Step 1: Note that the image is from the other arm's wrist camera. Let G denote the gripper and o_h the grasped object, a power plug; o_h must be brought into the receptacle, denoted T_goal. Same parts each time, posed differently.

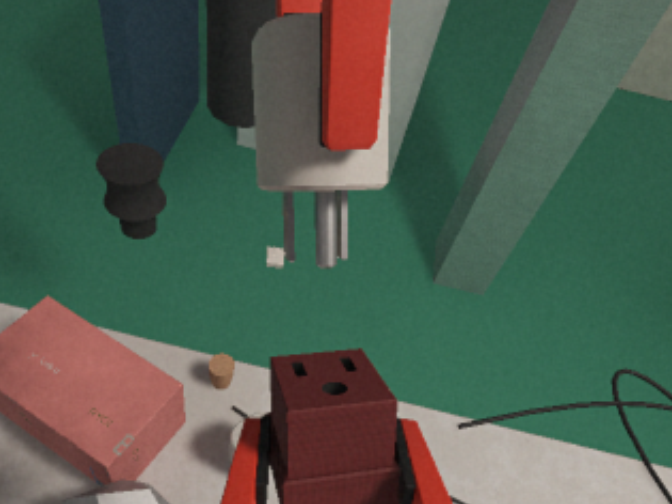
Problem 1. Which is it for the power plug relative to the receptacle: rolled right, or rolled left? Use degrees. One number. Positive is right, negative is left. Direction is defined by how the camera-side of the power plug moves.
0
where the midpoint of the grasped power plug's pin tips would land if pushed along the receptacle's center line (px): (319, 366)
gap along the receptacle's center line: 2.71 cm

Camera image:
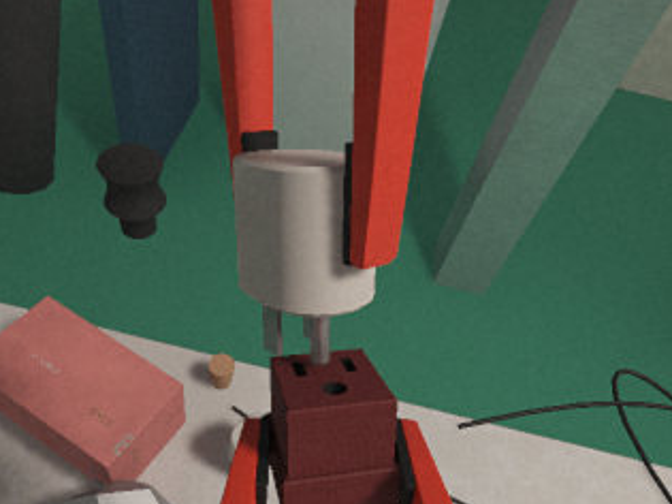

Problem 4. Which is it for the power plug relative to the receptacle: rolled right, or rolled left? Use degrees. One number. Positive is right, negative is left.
26
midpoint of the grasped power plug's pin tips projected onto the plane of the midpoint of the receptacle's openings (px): (305, 361)
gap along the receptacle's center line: 0.24 cm
